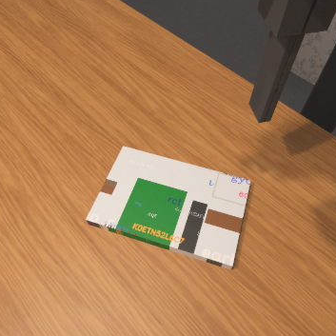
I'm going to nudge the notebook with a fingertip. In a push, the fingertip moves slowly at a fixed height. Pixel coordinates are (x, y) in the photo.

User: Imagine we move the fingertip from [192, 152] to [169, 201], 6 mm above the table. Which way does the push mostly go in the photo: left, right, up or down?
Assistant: down

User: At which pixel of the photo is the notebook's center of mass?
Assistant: [171, 201]

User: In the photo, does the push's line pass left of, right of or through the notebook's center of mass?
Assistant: Through it

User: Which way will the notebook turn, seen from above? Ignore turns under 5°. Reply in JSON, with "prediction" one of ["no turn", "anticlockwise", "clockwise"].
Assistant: {"prediction": "no turn"}
